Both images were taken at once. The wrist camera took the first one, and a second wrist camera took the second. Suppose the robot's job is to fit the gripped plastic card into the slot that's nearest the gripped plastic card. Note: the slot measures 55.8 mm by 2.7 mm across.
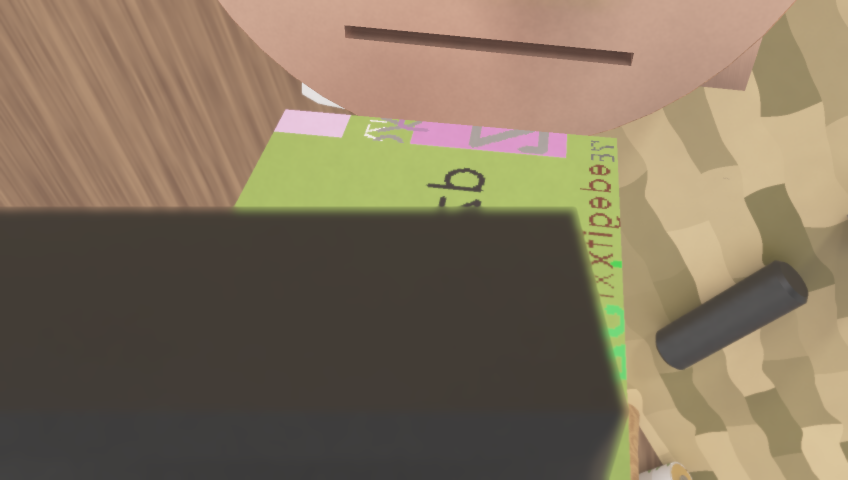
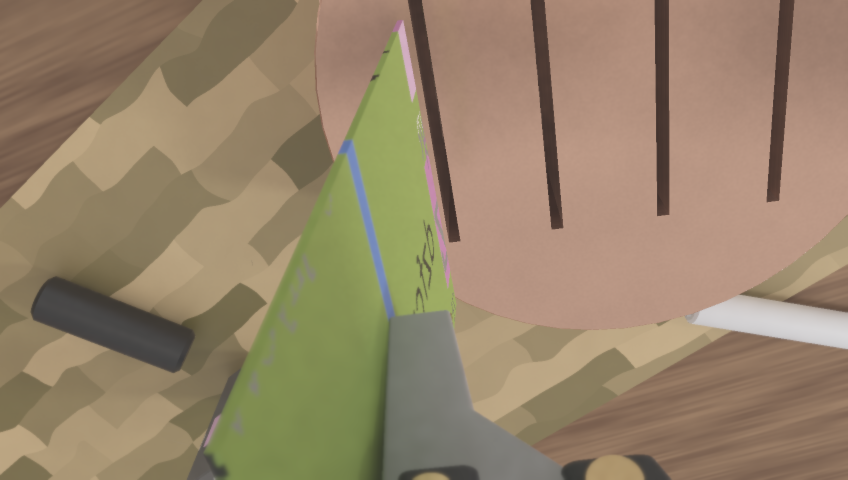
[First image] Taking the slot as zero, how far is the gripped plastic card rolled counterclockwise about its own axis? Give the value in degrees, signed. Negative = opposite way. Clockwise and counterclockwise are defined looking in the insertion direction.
0

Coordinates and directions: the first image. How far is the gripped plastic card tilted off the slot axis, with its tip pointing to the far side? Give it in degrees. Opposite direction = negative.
-3

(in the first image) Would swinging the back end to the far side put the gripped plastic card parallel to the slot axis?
No

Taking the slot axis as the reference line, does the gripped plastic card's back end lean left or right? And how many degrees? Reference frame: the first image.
Right, 3°

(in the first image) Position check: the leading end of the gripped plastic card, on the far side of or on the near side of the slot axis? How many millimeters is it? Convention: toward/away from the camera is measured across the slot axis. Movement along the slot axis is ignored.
Far side, 1 mm
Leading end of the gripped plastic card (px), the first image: (446,125)
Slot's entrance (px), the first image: (484,45)
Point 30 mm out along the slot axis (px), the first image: (459,126)
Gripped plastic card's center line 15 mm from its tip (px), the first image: (432,183)
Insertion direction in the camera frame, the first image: [0.20, -0.64, 0.75]
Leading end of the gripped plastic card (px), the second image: (430,176)
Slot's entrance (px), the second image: (435,126)
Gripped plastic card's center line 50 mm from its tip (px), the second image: (393,375)
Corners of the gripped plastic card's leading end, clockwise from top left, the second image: (399,29), (404,28), (455,297), (450,297)
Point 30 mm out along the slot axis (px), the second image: (432,187)
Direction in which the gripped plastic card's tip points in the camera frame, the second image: [0.09, -0.52, 0.85]
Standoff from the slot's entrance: 30 mm
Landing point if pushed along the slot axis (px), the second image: (433,117)
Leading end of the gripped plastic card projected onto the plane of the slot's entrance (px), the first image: (473,44)

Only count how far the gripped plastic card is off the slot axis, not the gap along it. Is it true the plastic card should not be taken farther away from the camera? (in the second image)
No

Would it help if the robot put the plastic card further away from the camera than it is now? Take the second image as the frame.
Yes
